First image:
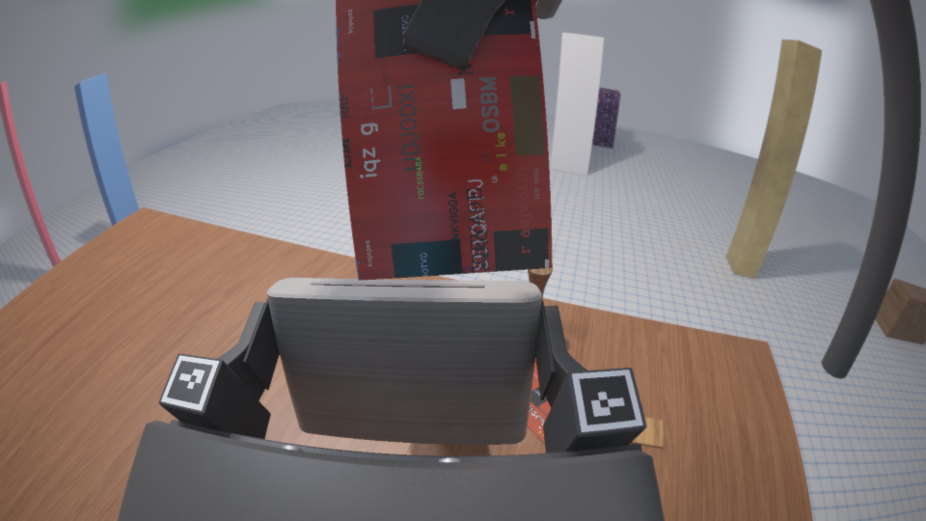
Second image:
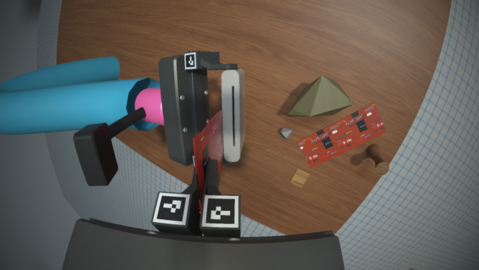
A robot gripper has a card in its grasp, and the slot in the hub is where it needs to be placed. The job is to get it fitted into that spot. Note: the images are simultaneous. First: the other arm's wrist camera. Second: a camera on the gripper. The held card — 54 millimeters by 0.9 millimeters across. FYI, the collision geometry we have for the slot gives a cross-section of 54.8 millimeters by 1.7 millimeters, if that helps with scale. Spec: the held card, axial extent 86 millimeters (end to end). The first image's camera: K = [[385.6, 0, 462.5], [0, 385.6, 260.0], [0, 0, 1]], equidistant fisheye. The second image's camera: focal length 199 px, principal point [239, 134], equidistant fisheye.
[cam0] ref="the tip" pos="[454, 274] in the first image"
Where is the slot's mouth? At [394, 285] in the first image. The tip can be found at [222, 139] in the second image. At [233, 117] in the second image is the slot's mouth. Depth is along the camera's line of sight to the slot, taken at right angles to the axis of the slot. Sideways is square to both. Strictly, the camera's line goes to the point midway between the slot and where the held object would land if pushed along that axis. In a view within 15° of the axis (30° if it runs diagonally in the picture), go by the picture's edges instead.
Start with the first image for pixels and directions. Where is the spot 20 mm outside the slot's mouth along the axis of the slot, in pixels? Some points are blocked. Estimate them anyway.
[391, 220]

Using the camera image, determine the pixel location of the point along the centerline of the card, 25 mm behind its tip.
[446, 182]

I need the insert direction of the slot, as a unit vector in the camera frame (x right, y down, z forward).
[-0.01, 0.95, 0.31]

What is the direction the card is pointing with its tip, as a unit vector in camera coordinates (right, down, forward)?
[0.07, 0.97, 0.25]

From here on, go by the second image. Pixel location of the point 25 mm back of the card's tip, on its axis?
[217, 149]

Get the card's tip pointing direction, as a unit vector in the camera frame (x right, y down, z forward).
[0.05, -0.27, 0.96]

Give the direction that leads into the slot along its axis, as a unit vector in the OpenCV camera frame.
[0.11, -0.34, 0.93]

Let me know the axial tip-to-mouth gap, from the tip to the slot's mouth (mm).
7.1

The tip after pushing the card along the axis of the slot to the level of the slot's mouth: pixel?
[223, 137]

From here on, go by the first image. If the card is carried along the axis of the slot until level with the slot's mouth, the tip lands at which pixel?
[454, 298]

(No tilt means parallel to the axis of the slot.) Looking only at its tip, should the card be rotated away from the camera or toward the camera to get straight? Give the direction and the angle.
Away from the camera, 4°

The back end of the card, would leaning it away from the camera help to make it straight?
No

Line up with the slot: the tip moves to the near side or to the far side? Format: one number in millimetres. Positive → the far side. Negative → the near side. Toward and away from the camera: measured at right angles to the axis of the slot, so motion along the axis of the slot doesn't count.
11.5

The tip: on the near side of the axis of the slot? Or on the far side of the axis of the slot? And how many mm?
11.5 mm to the near side

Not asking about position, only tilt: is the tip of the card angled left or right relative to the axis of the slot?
Right

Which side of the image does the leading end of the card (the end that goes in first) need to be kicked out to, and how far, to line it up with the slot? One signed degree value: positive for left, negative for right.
4°
